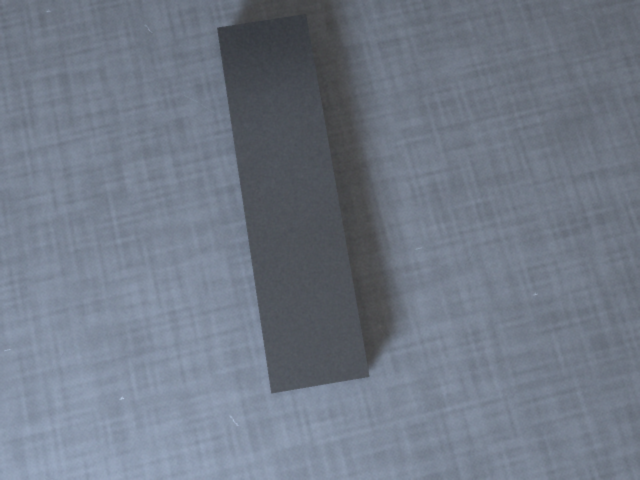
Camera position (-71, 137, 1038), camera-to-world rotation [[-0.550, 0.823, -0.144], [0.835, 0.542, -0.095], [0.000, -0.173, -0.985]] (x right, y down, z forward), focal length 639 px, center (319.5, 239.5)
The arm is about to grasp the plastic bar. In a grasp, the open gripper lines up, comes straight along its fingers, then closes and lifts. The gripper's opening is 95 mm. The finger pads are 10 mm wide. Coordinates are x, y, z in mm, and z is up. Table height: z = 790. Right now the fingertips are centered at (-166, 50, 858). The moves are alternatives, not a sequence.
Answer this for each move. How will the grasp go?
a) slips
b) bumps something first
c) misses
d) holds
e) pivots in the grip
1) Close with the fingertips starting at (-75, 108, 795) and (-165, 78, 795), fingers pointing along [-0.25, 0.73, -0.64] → b
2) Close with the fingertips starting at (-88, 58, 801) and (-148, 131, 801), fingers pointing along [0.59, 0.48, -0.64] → d
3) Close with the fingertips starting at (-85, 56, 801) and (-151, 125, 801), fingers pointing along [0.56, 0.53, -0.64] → d
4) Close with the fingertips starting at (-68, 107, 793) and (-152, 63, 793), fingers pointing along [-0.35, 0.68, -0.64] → b
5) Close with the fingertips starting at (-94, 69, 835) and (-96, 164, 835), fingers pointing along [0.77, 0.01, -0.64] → c
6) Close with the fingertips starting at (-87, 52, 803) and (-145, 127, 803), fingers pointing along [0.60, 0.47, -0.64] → d
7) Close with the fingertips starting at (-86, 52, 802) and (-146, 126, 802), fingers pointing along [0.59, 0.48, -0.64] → d
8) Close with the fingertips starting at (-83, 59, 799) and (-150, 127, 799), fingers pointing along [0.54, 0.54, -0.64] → d
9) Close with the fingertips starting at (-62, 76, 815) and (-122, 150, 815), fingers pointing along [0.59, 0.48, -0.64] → c
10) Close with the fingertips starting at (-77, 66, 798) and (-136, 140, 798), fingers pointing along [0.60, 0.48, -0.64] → d
